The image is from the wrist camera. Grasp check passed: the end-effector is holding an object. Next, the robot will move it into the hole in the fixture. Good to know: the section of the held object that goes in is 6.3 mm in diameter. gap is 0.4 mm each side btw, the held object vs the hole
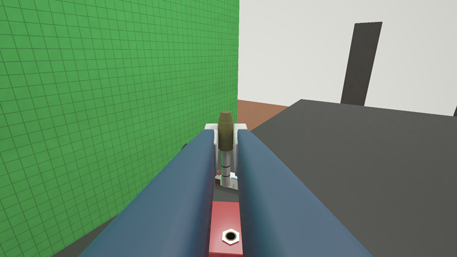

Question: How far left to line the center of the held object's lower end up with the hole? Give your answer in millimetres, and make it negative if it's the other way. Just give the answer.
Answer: -4
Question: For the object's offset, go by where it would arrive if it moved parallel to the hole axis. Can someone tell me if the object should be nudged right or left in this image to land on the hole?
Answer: It should be nudged right.
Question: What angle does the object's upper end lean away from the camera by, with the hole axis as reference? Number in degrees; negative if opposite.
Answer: 0
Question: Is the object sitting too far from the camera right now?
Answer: Yes
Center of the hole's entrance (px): (230, 236)
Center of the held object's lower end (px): (225, 185)
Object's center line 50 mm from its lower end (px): (225, 120)
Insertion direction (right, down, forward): [0.00, 0.94, 0.33]
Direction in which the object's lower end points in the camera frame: [0.00, 0.94, 0.33]
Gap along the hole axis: 42 mm
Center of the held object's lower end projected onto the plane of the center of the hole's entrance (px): (225, 230)
